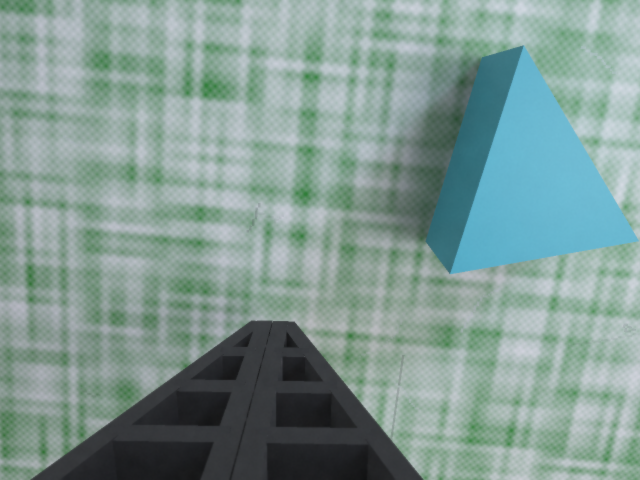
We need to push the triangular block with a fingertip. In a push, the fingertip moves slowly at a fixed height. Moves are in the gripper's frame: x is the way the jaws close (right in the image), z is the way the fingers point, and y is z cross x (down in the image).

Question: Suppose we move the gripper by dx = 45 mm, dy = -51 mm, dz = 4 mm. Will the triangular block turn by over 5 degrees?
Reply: Yes

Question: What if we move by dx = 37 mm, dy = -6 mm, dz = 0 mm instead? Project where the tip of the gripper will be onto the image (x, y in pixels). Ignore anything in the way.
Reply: [442, 313]
